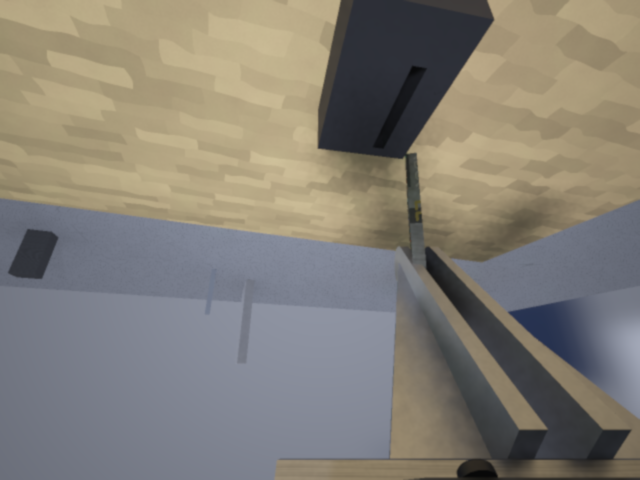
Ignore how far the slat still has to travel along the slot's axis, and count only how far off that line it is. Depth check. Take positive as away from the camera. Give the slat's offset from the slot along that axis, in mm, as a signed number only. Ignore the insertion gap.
+12.4
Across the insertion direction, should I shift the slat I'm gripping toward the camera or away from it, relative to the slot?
I should shift it toward the camera.
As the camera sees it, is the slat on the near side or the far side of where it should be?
the far side
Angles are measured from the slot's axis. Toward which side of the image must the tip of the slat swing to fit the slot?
Left
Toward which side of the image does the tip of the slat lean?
Right
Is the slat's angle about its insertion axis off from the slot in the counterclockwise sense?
Yes.
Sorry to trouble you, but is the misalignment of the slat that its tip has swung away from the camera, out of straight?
No
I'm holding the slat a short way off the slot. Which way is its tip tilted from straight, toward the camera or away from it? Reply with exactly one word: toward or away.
toward
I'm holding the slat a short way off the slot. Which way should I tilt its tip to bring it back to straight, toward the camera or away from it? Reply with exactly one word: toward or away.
away
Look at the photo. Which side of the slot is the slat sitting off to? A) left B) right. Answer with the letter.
B
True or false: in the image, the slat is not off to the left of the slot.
True
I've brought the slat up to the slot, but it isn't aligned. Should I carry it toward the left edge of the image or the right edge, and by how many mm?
The left edge, 2.8 mm
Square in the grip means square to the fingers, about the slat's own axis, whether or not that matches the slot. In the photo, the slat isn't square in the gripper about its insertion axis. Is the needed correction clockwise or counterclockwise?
Clockwise
